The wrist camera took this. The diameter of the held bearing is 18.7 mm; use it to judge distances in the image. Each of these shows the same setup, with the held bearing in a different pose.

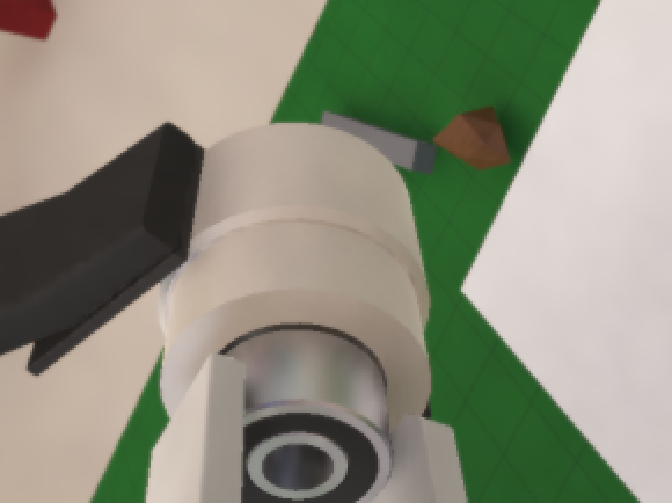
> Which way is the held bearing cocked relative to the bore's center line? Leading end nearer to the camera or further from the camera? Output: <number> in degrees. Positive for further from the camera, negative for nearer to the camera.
0.0
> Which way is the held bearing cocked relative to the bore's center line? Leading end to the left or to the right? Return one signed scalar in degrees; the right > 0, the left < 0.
0.0
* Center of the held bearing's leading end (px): [295, 392]
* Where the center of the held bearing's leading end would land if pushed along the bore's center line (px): [295, 388]

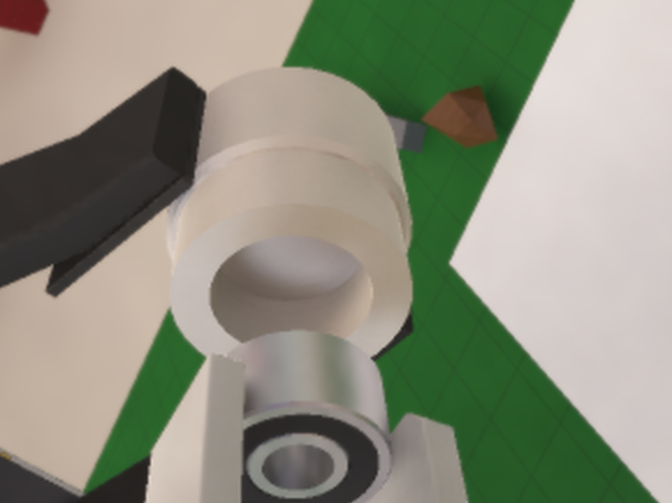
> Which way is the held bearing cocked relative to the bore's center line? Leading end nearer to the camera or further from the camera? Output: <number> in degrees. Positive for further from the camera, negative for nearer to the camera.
-0.6
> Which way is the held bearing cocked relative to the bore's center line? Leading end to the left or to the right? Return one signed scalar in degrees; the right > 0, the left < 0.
-1.0
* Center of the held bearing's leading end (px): [294, 392]
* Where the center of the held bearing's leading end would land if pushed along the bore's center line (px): [290, 298]

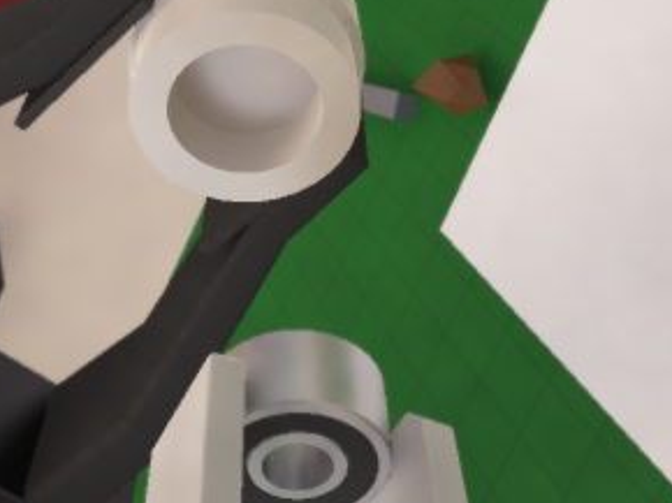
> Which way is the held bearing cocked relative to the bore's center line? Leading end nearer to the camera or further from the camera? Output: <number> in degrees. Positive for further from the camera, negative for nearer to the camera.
-0.7
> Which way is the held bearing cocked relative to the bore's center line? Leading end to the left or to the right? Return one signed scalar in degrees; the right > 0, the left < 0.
0.3
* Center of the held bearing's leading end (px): [295, 392]
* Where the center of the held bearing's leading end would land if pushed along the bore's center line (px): [290, 224]

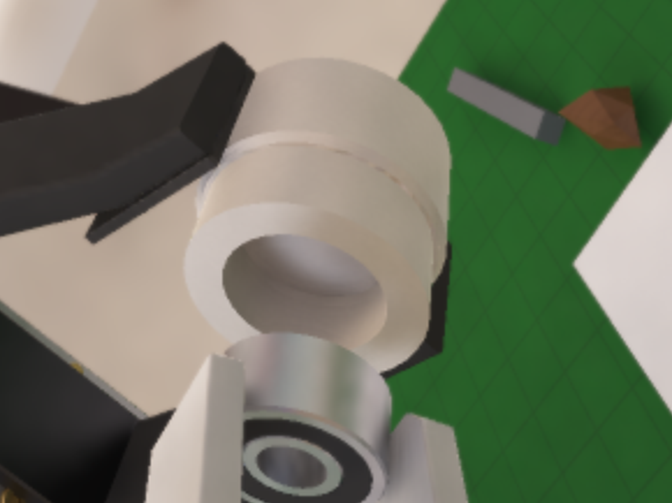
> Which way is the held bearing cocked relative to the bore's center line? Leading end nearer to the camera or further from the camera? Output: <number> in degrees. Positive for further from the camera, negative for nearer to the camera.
-1.0
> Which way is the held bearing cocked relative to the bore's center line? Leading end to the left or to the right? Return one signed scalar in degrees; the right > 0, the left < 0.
-2.7
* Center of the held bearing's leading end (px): [302, 390]
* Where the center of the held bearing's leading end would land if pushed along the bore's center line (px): [318, 309]

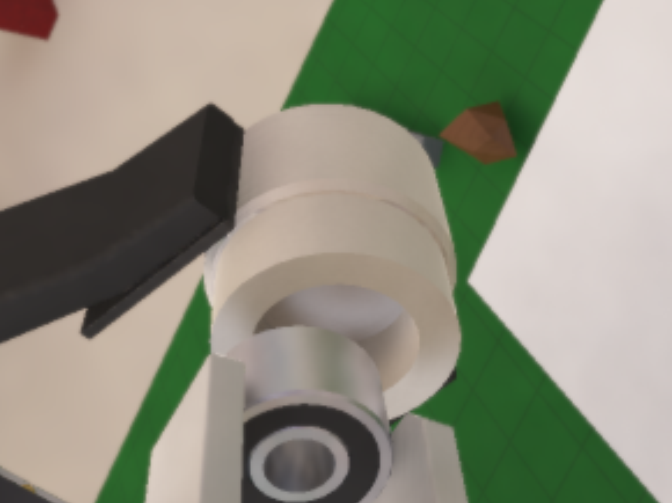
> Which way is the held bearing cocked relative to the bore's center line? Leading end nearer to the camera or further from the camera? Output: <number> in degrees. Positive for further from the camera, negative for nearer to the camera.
4.8
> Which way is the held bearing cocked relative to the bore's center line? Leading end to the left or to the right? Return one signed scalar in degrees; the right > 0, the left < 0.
-3.0
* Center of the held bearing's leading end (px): [293, 395]
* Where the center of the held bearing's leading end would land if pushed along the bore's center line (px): [292, 332]
